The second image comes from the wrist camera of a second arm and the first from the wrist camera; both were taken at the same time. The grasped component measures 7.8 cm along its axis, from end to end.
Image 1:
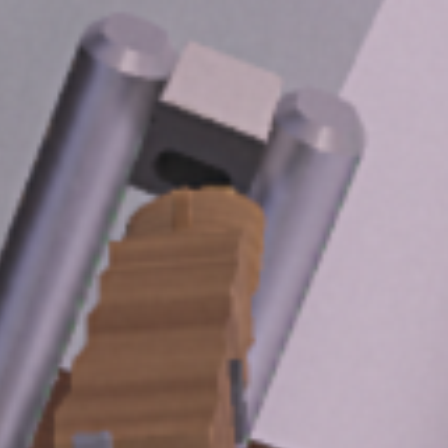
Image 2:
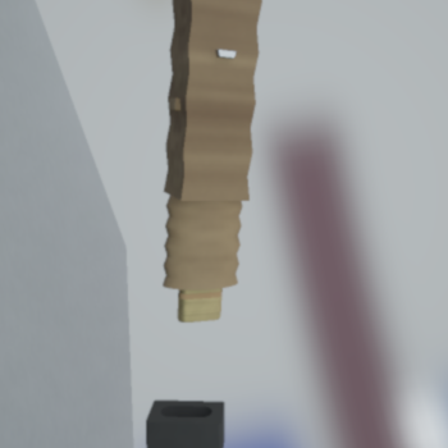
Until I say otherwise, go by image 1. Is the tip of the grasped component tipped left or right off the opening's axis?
Left
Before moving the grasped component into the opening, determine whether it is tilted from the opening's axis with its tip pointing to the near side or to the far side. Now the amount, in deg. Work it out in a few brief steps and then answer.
Tip at (200, 202)
30 mm back along its center line: (164, 377)
If it were straight, that would be at (136, 387)
The difference has a component of 18.0 px to the near side
At about 15.05 px/mm, that's 18.0 / 15.05 = 1.2 mm
Its rear end leans asin(1.2 / 30) = 2° that way, so its tip points to the far side
=> 2° to the far side
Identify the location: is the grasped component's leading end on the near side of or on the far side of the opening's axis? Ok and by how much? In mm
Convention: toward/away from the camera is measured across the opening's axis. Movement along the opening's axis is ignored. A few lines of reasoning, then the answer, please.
Image 1: tip at (200, 202), opening at (192, 175)
Image 2: tip at (199, 319), opening at (186, 411)
Let g be the gap along the axis, d the offset away from image 1's camera, and s the offset to the right in image 1
s ≈ 1.4 mm
In image 1 it looks 1.6 mm out along the axis: 0.38 g + 0.92 d - 0.01 s = 1.6
In image 2 it looks 11.7 mm out along the axis: 0.87 g - 0.48 d - 0.06 s = 11.7
Solving: g = 11.8 mm, d = -3.1 mm
=> 3.1 mm to the near side
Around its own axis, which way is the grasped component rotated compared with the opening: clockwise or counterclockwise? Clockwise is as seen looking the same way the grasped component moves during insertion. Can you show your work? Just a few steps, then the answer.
Across its tip, its midline runs from (162, 205) to (239, 198)
Matched to the opening, that would run from (164, 188) to (237, 215)
So it's rolled about 26° counterclockwise
=> Counterclockwise
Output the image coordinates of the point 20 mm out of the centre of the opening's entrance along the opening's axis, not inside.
(154, 276)
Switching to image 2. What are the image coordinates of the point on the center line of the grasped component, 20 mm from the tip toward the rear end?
(207, 171)
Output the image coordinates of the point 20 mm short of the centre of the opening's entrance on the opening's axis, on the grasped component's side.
(186, 266)
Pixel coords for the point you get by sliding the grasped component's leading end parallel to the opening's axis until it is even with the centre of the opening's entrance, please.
(199, 400)
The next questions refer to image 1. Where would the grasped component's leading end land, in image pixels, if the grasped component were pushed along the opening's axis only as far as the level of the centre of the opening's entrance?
(219, 147)
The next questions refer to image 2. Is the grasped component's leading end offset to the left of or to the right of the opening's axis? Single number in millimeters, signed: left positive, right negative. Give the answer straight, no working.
-1.7
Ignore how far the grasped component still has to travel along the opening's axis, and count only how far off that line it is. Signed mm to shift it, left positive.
1.7 mm
